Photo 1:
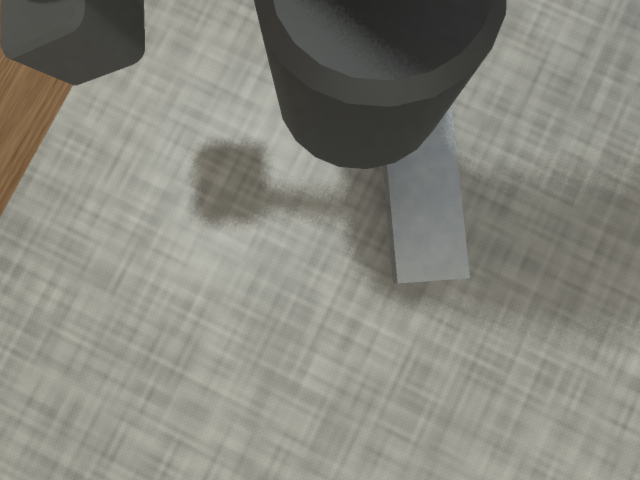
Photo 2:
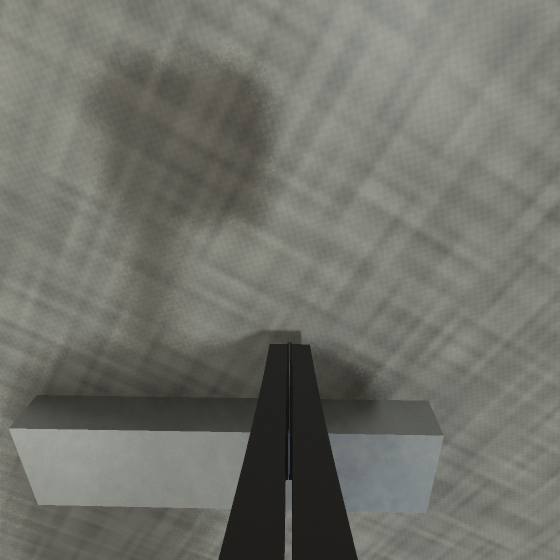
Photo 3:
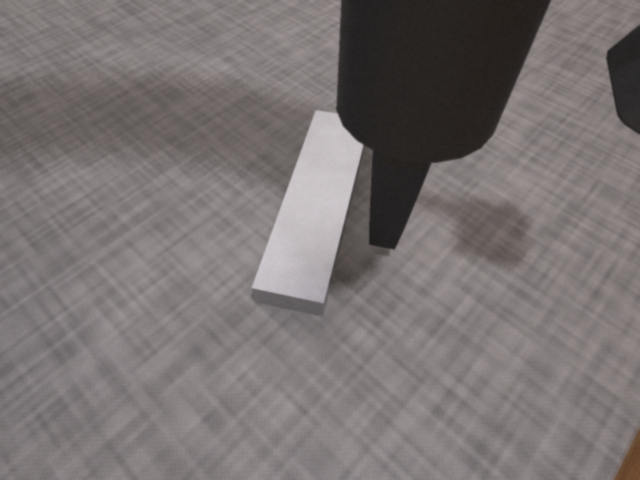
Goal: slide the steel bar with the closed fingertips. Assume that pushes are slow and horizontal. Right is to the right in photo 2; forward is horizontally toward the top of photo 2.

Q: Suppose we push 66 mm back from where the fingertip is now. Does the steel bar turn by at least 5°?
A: Yes
